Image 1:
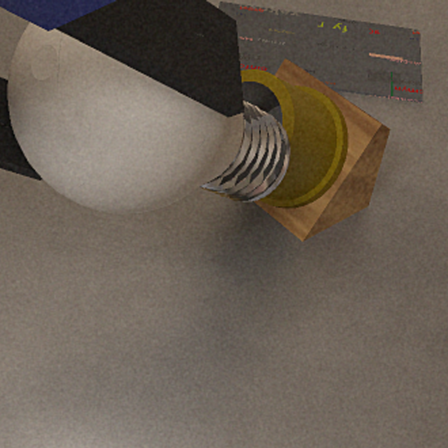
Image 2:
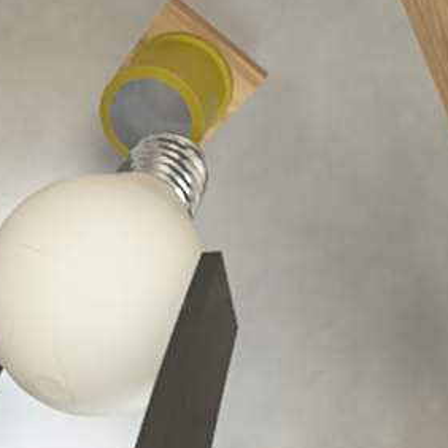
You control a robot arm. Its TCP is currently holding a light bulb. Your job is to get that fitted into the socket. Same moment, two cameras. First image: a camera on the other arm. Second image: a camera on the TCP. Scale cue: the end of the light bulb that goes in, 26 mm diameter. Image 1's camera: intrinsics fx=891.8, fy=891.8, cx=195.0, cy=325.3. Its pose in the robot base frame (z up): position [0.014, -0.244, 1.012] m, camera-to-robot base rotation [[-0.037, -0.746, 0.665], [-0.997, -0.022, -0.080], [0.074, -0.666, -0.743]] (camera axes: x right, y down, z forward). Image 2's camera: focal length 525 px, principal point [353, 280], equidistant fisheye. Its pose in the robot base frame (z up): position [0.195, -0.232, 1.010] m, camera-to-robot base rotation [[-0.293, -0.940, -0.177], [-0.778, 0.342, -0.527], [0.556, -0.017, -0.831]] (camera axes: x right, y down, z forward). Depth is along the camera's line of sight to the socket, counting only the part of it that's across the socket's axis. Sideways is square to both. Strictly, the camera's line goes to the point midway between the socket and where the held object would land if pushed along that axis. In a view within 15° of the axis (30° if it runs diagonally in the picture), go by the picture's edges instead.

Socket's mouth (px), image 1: [242, 127]
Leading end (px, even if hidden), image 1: [252, 158]
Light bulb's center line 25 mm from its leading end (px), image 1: [202, 135]
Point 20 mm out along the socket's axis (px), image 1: [203, 111]
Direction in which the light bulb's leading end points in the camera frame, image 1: [0.57, 0.08, 0.82]
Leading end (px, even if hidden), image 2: [170, 168]
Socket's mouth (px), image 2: [149, 119]
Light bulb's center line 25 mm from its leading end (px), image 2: [143, 213]
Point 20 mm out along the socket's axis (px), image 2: [124, 150]
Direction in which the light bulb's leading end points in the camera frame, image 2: [0.01, -0.64, 0.77]
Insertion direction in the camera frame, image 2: [0.04, -0.67, 0.74]
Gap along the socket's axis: 8 mm
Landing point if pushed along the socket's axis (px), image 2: [179, 155]
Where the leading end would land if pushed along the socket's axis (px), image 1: [267, 164]

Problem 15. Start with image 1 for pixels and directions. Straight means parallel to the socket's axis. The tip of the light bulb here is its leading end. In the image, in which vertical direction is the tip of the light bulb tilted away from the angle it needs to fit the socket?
Down

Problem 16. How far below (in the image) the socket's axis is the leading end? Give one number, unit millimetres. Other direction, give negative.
7

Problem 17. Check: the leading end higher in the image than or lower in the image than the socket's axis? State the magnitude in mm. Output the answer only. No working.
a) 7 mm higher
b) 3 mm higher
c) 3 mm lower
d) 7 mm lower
d

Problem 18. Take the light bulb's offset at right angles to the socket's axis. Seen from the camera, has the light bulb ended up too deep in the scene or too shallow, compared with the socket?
Too shallow

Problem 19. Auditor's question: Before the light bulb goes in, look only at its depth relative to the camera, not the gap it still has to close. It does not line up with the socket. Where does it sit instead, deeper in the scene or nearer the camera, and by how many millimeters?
Nearer the camera, 13 mm

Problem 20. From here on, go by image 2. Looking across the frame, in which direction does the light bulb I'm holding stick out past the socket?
To the right.
